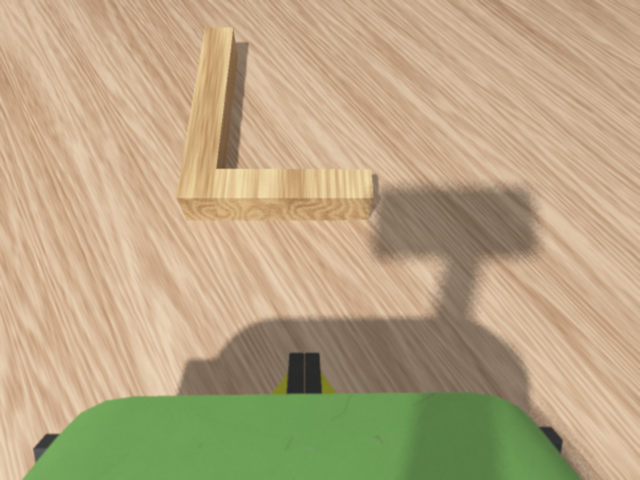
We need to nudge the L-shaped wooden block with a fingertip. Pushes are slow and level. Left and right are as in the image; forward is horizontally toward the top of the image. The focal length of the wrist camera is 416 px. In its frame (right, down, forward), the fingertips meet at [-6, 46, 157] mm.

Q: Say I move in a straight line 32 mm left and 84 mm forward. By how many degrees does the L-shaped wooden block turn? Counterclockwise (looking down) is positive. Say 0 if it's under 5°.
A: 0
